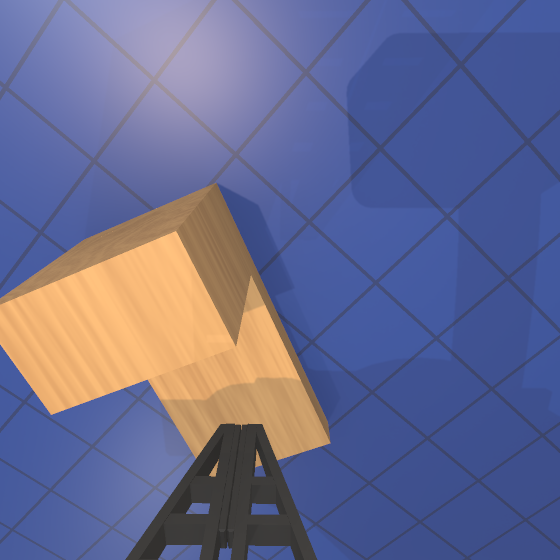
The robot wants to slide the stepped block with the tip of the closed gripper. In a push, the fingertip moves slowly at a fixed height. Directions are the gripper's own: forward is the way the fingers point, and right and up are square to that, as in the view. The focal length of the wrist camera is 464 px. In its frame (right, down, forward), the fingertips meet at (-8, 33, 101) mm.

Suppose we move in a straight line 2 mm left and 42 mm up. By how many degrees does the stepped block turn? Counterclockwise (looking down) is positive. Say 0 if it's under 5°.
25
